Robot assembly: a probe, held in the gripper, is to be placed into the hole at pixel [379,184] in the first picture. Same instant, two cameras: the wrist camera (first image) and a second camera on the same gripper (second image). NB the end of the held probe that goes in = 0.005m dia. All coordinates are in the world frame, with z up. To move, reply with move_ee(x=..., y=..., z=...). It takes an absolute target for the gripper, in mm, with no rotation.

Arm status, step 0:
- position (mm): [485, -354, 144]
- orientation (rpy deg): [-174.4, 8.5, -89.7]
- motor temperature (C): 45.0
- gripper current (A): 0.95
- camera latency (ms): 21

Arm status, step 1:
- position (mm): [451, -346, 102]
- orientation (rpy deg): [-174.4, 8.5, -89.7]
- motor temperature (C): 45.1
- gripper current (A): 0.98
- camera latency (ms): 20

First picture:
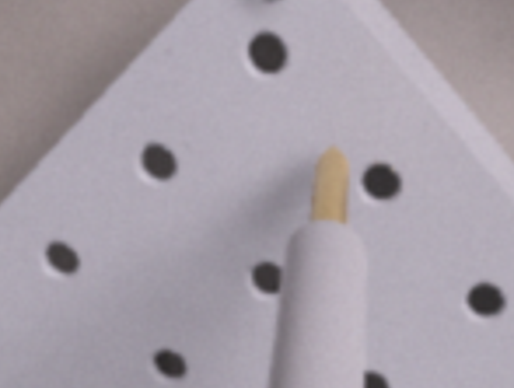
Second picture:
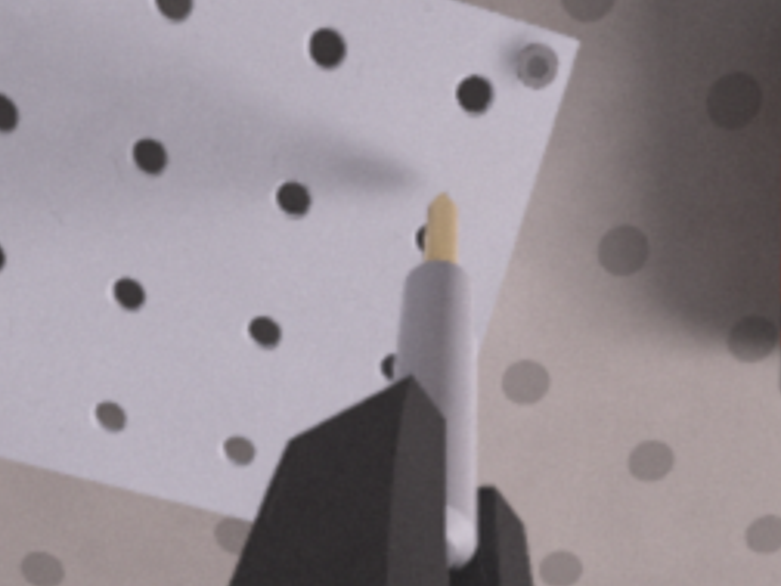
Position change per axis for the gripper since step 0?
[-34, 8, -42]
